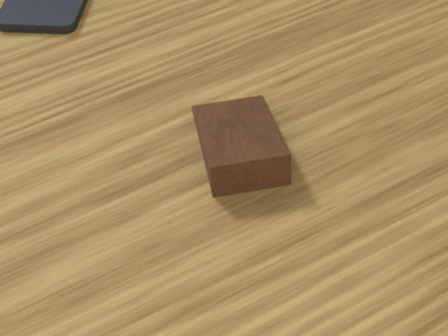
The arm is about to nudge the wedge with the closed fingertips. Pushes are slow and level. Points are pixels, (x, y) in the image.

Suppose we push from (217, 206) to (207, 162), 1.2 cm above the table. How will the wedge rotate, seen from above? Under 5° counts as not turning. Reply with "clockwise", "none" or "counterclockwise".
clockwise
